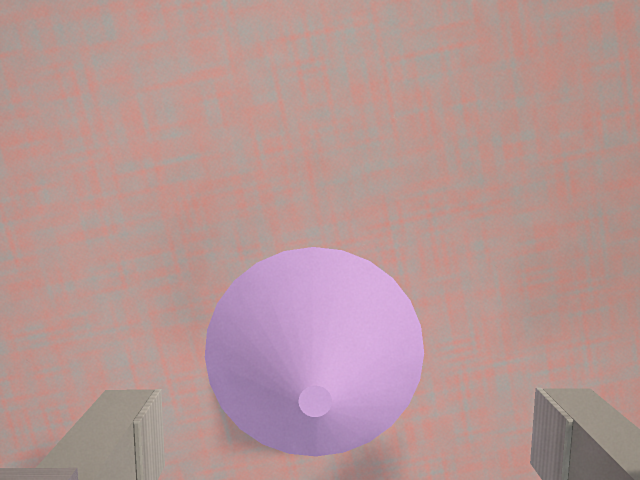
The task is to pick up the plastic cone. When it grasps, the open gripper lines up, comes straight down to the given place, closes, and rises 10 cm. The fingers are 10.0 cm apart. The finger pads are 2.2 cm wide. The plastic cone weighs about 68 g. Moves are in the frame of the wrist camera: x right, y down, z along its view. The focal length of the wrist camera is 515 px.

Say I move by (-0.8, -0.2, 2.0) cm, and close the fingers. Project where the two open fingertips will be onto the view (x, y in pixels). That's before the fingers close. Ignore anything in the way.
(157, 396) and (480, 395)

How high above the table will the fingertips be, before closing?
3.5 cm

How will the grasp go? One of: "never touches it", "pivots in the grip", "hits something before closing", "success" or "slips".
slips

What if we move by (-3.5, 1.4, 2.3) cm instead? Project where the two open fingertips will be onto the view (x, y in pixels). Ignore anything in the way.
(74, 445) and (392, 443)

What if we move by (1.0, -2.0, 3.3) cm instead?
(223, 331) and (520, 331)
